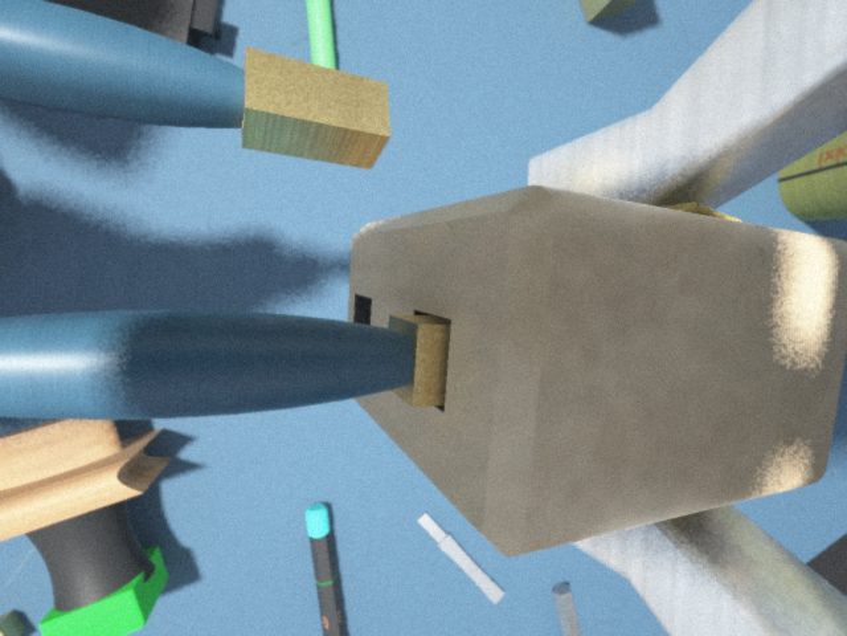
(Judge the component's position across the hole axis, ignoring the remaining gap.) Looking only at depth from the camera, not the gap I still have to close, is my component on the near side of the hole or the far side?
It's on the near side.
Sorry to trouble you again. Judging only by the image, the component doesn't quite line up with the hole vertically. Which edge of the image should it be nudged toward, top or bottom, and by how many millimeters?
Bottom, 28 mm
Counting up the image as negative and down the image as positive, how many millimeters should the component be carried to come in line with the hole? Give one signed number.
+28 mm
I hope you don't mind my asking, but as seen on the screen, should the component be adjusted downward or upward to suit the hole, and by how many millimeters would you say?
Downward, 28 mm
